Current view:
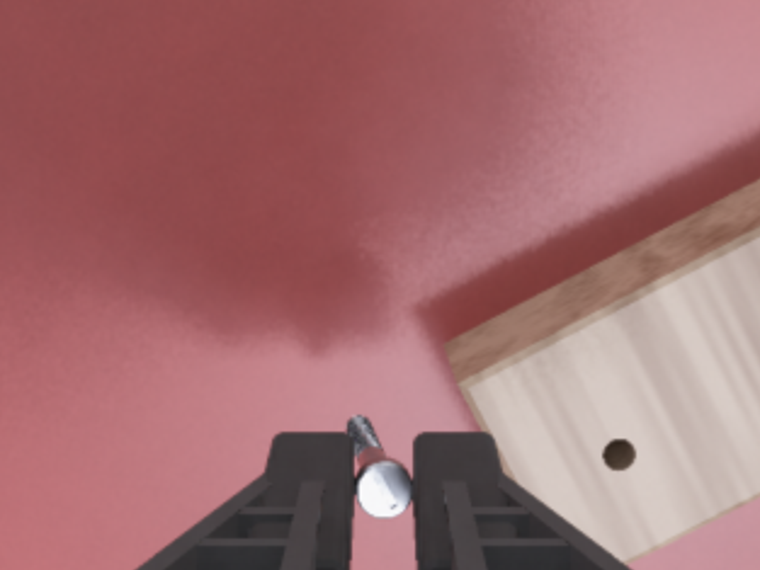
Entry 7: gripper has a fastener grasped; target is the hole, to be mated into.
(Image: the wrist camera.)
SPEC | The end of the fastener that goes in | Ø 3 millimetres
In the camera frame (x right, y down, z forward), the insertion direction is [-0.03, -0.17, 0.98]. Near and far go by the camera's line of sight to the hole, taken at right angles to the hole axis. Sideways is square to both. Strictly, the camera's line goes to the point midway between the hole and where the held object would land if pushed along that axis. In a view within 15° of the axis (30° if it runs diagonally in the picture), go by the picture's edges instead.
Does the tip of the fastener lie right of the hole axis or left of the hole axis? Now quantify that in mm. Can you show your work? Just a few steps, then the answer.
Tip at (358, 427), hole at (619, 454)
Gap along the axis ≈ 0.3 mm
Pushed straight in, it lands at (358, 427)
Its miss has a component of 234.2 px left
Scale that way ≈ 9.02 px/mm
Offset = 234.2 / 9.02 = 26.0 mm
Answer: 26.0 mm left
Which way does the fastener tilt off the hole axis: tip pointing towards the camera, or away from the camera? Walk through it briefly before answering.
Tip at (358, 427)
20 mm back along its center line: (378, 475)
If it were straight, that would be at (362, 475)
The difference has a component of 5.7 px away from the camera
At about 9.77 px/mm, that's 5.7 / 9.77 = 0.6 mm
Its rear end leans asin(0.6 / 20) = 2° that way, so its tip points towards the camera
Answer: Towards
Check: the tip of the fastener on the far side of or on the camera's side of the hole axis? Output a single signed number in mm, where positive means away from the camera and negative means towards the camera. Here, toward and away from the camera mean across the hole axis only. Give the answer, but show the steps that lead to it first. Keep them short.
Tip at (358, 427), hole at (619, 454)
Gap along the axis ≈ 0.3 mm
Pushed straight in, it lands at (358, 427)
Its miss has a component of 116.7 px towards the camera
Scale that way ≈ 8.74 px/mm
Offset = 116.7 / 8.74 = 13.4 mm
Answer: -13.4
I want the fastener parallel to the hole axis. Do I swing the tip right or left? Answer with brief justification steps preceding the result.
Tip at (358, 427)
20 mm back along its center line: (378, 475)
If it were straight, that would be at (362, 475)
The difference has a component of 14.9 px right
At about 10.06 px/mm, that's 14.9 / 10.06 = 1.5 mm
Its rear end leans asin(1.5 / 20) = 4° that way, so its tip points left
Answer: Right
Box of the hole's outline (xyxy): [602, 438, 636, 471]
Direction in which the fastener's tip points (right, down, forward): [-0.11, -0.17, 0.98]
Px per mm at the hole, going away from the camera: 8.7
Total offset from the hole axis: 29.2 mm
